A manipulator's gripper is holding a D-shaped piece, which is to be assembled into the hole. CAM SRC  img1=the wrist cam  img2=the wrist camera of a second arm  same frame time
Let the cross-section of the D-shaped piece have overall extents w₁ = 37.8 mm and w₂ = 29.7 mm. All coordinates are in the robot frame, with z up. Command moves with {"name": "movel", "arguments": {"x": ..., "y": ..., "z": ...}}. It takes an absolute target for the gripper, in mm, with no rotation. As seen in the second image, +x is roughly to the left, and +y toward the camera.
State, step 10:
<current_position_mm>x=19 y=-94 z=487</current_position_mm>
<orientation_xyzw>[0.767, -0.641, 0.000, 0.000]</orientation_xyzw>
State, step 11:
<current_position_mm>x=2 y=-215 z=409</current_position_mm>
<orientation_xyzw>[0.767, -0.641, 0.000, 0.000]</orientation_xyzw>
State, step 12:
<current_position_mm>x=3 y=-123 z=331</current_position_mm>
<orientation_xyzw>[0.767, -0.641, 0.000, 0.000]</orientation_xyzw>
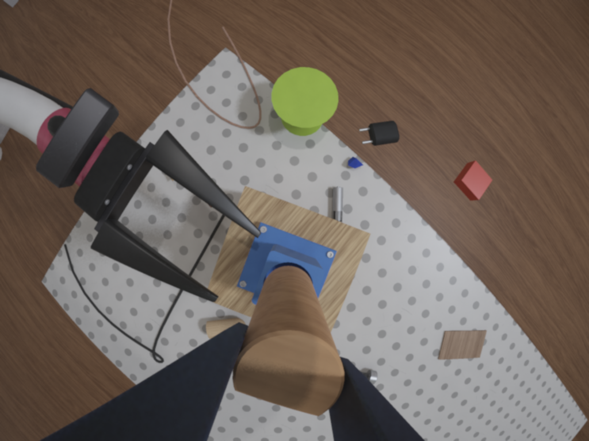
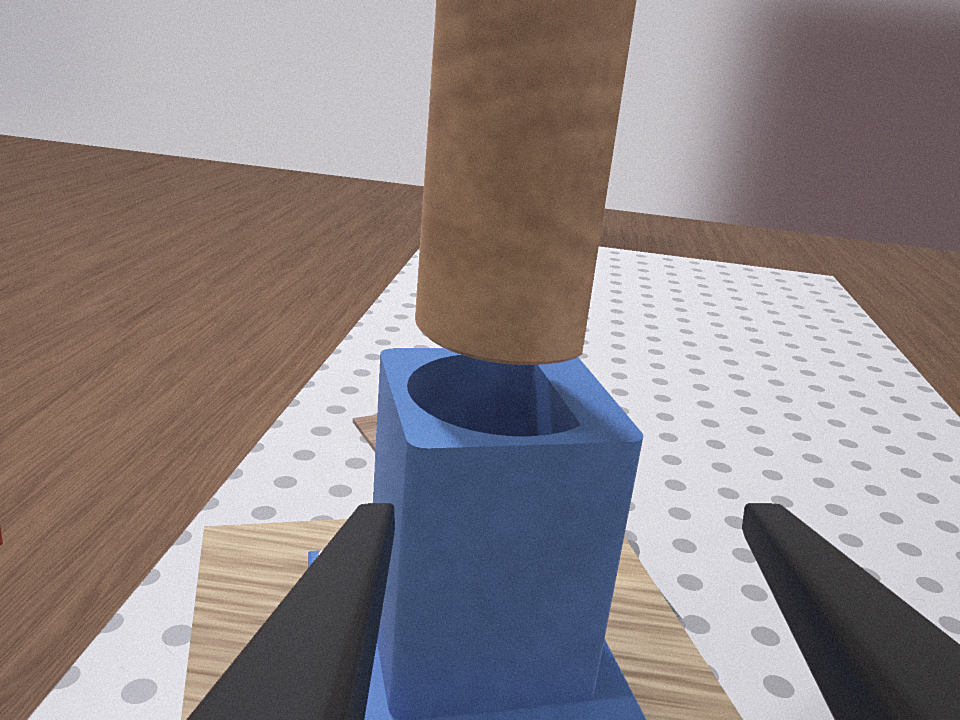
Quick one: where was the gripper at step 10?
x=19 y=-94 z=487
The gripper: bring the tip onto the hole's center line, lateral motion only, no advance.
{"name": "movel", "arguments": {"x": 2, "y": -123, "z": 331}}
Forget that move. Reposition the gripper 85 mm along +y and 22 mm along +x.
{"name": "movel", "arguments": {"x": 25, "y": -38, "z": 331}}
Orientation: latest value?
[0.767, -0.641, 0.000, 0.000]
